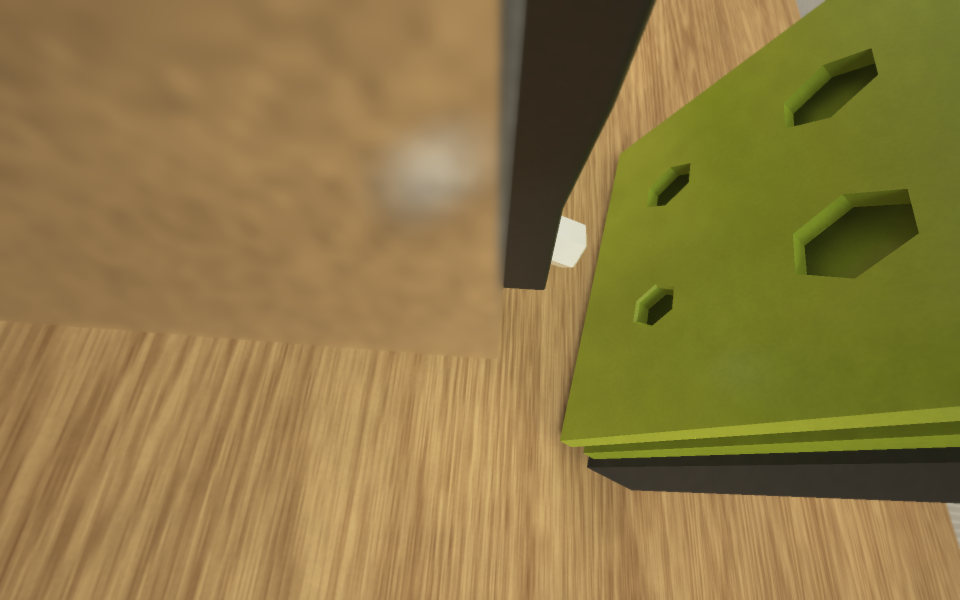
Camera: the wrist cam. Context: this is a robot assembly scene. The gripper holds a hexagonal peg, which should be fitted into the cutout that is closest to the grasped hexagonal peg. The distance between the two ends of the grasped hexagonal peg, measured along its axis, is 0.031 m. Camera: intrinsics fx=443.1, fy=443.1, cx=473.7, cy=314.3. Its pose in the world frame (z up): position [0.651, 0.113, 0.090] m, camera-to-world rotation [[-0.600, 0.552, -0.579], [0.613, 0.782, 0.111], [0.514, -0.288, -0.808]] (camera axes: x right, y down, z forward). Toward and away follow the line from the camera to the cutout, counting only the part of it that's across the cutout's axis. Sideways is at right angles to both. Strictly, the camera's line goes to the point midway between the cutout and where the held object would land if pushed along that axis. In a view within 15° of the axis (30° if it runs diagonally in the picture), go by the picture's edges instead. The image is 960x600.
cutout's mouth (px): (653, 304)
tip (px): (575, 247)
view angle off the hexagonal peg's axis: 62°
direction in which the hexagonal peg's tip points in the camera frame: [0.91, 0.26, 0.32]
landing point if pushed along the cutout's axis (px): (653, 305)
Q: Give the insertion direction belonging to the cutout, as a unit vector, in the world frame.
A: [-0.41, 0.91, 0.00]
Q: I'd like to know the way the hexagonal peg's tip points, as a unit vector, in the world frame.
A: [-0.59, 0.80, 0.13]
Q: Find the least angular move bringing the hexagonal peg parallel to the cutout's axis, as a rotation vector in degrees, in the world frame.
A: [-7, -3, -12]
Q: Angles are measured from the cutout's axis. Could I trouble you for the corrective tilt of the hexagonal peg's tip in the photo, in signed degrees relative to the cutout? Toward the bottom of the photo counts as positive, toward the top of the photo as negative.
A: +14°
